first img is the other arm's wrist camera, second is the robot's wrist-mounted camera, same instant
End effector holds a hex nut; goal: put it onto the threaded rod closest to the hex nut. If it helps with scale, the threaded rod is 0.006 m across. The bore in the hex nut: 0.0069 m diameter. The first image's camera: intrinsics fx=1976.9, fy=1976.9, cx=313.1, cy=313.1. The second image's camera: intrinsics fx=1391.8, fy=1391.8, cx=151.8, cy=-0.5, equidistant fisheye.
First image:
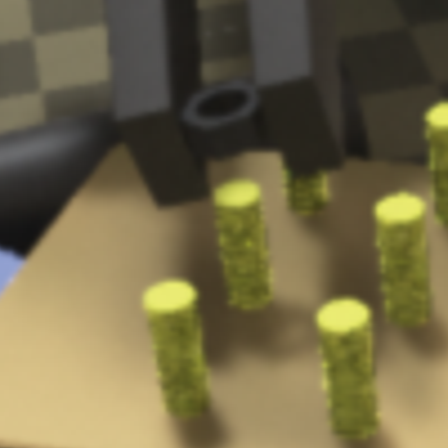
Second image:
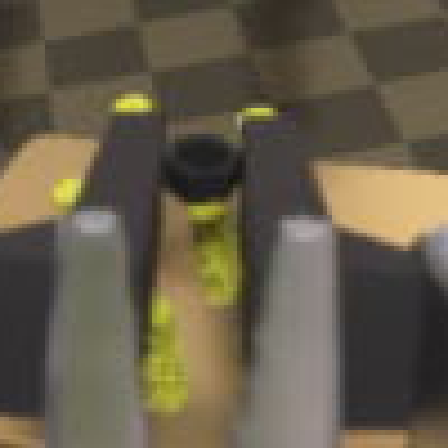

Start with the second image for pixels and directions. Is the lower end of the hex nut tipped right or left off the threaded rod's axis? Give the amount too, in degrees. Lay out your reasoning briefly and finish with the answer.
Lower end at [201, 185]
10 mm back along its center line: [203, 124]
If it were straight, that would be at [191, 124]
The difference has a component of 11.6 px right
At about 7.55 px/mm, that's 11.6 / 7.55 = 1.5 mm
Its top leans asin(1.5 / 10) = 9° that way, so its lower end points left
Final answer: Left, 9°

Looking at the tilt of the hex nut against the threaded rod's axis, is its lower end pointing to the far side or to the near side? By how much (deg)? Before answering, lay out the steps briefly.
Lower end at [201, 185]
10 mm back along its center line: [203, 124]
If it were straight, that would be at [191, 124]
The difference has a component of 0.7 px to the near side
At about 4.14 px/mm, that's 0.7 / 4.14 = 0.2 mm
Its top leans asin(0.2 / 10) = 1° that way, so its lower end points to the far side
Final answer: Far side, 1°

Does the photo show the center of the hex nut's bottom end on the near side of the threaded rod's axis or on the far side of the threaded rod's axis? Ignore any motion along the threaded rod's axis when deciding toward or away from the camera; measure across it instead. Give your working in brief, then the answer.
The second image: lower end at [201, 185], threaded rod at [208, 205]
The first image: lower end at [233, 139], threaded rod at [236, 192]
Let g be the gap along the axis, d the offset away from the second image's camera, and s the offset to the right in the second image
s ≈ -0.6 mm
In the second image it looks 2.9 mm out along the axis: 0.8 g + 0.6 d = 2.9
In the first image it looks 6.6 mm out along the axis: 0.86 g - 0.52 d = 6.6
Solving: g = 5.9 mm, d = -3.0 mm
Final answer: Near side

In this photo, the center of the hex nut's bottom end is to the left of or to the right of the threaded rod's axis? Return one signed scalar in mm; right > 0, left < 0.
-0.6
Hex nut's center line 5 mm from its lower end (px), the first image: [222, 104]
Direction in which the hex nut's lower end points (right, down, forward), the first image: [0.25, 0.79, 0.56]
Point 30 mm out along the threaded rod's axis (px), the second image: [180, 21]
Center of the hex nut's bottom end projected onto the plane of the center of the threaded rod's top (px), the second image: [206, 219]
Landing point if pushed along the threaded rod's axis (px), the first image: [239, 179]

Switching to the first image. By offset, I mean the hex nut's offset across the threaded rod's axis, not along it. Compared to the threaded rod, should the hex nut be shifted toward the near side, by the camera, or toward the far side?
Toward the near side, 3.0 mm.
